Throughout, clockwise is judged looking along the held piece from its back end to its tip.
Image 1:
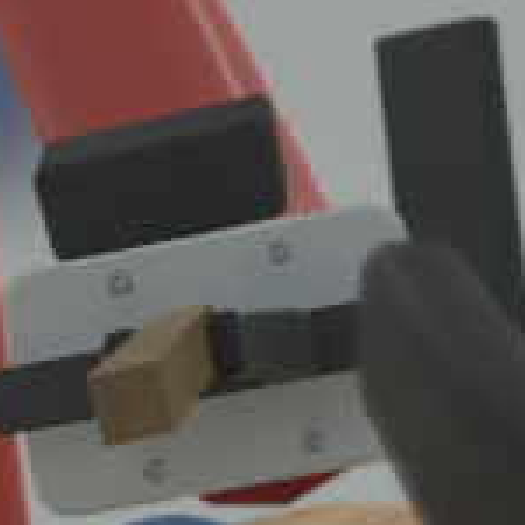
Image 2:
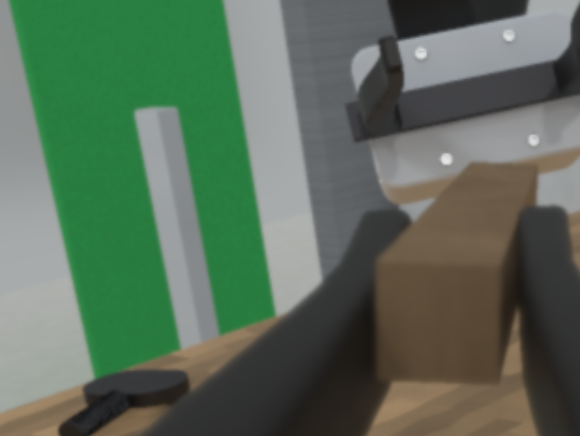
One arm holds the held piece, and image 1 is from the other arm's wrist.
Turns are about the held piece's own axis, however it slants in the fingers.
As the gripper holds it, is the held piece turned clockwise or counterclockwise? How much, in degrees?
3° clockwise
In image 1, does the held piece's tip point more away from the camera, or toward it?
Toward
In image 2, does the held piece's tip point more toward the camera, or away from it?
Away
